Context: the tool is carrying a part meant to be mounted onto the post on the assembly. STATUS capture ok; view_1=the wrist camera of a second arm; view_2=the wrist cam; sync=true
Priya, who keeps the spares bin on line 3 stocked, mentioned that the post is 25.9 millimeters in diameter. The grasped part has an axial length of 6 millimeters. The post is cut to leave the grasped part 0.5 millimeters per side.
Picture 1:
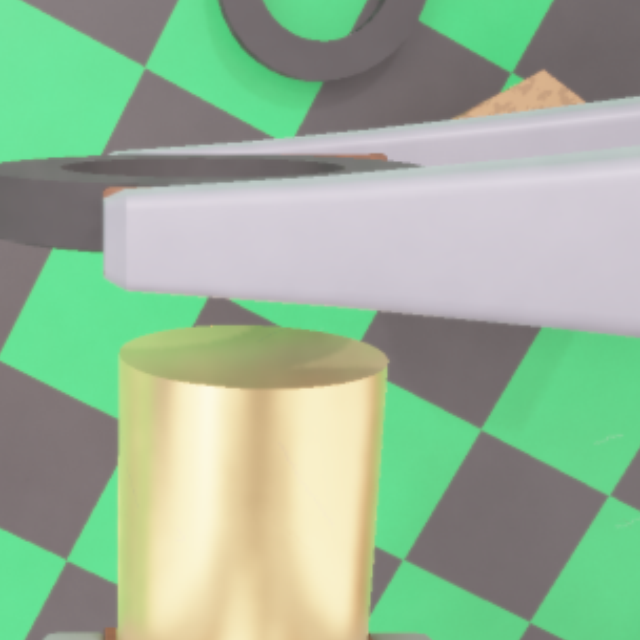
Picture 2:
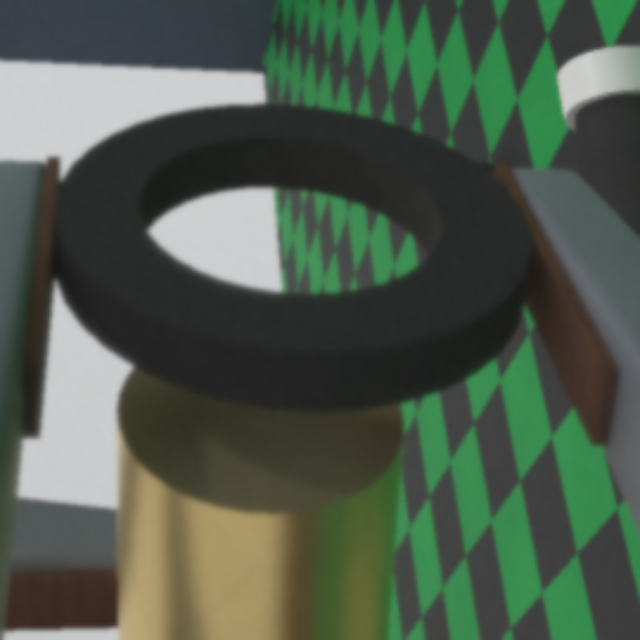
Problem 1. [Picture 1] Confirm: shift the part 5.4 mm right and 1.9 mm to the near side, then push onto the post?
Yes. It's already straight, so go ahead.
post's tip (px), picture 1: [251, 353]
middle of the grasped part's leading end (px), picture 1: [200, 226]
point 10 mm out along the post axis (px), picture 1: [255, 252]
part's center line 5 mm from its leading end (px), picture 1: [201, 173]
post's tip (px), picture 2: [259, 409]
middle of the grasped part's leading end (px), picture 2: [285, 262]
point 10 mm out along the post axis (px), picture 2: [262, 315]
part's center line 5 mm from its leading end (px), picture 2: [288, 214]
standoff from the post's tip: 12.1 mm
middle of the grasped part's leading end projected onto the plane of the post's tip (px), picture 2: [281, 373]
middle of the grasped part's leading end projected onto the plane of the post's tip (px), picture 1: [197, 347]
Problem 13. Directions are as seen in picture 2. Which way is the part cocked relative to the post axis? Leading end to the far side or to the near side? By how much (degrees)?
0°
